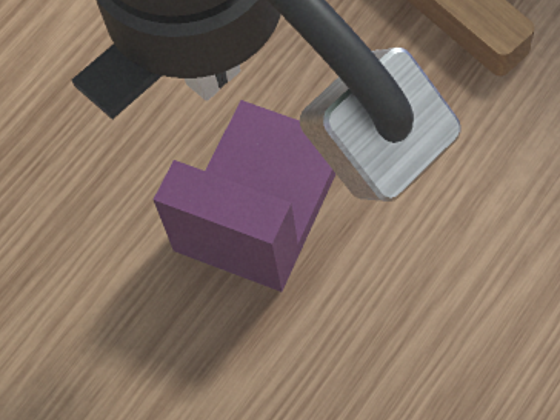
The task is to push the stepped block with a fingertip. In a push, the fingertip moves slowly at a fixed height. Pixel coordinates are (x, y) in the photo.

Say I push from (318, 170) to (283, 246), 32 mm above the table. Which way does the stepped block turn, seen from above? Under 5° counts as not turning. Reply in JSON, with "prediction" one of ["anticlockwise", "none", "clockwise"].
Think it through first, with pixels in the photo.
In the photo, it goes mostly down.
The center of mass is at (245, 207). Projected to the push's height, it's at (243, 199).
The push's line passes right of the center of mass.
Pushing down, right of the center of mass, turns it clockwise.
Answer: {"prediction": "clockwise"}
